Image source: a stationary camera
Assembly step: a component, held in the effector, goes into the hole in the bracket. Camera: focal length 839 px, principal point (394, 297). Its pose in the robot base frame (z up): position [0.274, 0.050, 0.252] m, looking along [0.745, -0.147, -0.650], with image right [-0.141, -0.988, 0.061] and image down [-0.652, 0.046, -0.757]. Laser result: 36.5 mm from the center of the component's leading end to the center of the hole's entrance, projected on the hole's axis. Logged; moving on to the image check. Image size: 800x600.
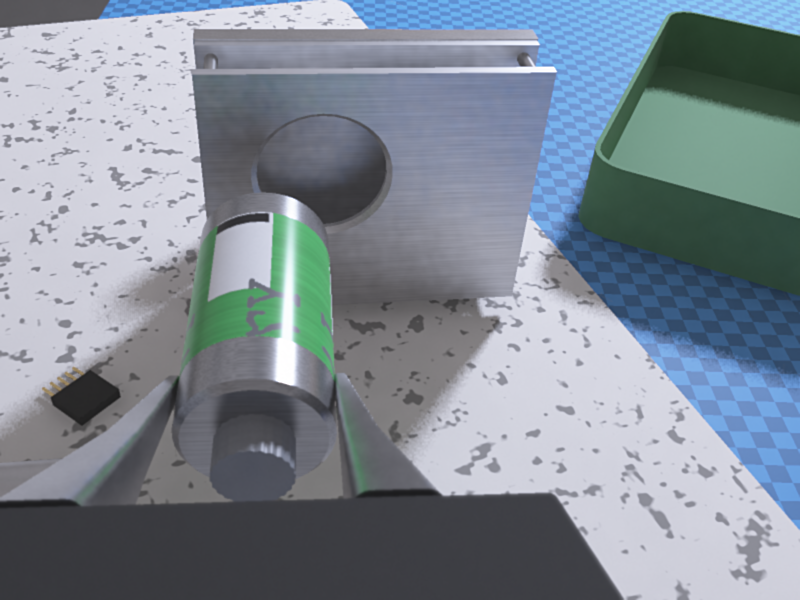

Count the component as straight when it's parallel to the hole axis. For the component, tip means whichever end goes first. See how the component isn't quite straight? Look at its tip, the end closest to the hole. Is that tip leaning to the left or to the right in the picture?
Right

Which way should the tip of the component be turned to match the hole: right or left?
Left

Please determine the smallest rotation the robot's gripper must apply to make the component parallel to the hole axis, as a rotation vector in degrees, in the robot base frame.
[0, 0, 3]

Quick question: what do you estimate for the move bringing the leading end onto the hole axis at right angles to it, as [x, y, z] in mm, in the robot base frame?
[0.0, -22.5, 2.3]

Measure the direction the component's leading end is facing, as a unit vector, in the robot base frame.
[1.00, -0.06, -0.01]

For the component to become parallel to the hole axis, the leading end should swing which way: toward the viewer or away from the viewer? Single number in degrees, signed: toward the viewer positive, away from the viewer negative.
+1
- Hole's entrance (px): (322, 177)
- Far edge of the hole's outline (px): (326, 229)
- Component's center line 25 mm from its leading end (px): (263, 289)
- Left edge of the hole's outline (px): (257, 182)
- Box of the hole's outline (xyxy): [257, 119, 387, 229]
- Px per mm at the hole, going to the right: 2.7
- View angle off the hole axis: 33°
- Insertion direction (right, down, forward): [-0.14, -0.65, 0.75]
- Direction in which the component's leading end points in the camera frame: [-0.08, -0.65, 0.76]
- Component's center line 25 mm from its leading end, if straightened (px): (267, 289)
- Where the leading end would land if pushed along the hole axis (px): (263, 183)
